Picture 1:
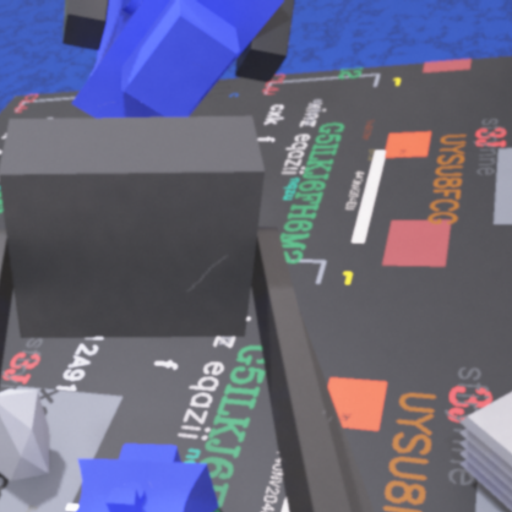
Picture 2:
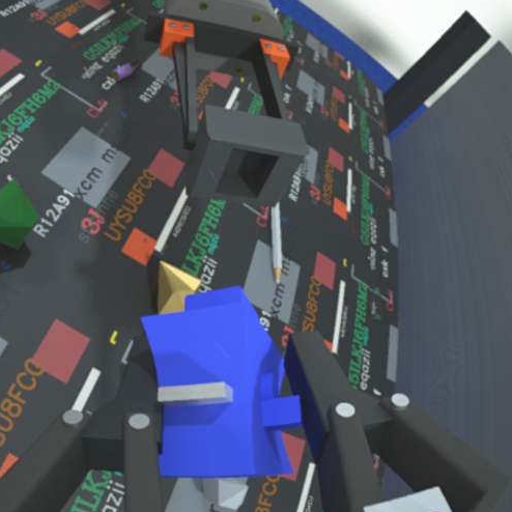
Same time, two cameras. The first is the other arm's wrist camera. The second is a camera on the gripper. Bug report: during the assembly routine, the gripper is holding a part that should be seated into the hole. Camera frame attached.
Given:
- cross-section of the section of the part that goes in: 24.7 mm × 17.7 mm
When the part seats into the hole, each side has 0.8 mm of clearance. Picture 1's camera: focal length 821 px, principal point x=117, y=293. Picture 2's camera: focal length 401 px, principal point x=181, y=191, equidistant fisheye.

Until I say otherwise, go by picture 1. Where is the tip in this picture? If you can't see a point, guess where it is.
x=179, y=72
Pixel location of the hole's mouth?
x=132, y=194
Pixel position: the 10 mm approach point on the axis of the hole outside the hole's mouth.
x=131, y=165
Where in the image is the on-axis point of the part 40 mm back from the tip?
x=175, y=5
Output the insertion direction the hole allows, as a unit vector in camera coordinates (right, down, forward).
[-0.01, 0.67, -0.74]
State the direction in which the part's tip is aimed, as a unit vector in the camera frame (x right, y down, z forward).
[-0.03, 0.67, -0.74]
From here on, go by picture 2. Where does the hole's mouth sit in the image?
x=245, y=175
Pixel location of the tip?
x=224, y=305
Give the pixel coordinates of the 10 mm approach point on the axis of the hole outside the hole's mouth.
x=248, y=193
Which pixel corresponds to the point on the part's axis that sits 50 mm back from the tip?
x=228, y=462
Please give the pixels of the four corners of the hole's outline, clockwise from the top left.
x=232, y=147, x=279, y=156, x=256, y=198, x=214, y=192
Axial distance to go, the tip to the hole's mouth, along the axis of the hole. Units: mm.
57 mm
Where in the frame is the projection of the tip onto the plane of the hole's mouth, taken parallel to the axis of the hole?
x=215, y=177
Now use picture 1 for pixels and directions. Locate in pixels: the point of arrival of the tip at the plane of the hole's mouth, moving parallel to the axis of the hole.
x=193, y=211
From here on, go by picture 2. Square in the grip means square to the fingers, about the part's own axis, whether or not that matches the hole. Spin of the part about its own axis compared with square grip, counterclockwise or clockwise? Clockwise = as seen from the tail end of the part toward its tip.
Counterclockwise
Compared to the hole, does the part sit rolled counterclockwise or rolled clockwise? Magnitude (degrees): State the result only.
Counterclockwise, 35°
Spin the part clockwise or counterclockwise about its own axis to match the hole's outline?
Clockwise
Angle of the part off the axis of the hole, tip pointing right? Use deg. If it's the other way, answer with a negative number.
1
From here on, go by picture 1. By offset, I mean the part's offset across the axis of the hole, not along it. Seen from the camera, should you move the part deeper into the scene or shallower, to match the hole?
Shallower
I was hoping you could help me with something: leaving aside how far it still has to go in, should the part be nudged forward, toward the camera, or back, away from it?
forward
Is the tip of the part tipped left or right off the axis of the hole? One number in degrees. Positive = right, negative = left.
-1
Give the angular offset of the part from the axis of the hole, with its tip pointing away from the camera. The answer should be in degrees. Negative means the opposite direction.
0
